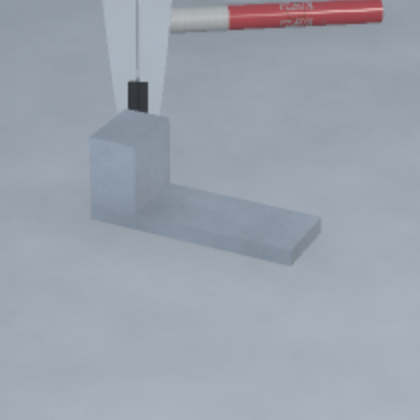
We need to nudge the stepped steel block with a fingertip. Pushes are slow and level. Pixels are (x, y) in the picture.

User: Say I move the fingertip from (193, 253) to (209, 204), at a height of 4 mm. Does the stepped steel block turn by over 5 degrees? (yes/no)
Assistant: yes

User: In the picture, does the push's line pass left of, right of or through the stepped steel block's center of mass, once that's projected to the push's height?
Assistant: Right of it

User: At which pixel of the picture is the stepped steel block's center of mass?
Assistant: (168, 189)

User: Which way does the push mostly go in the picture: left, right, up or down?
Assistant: up
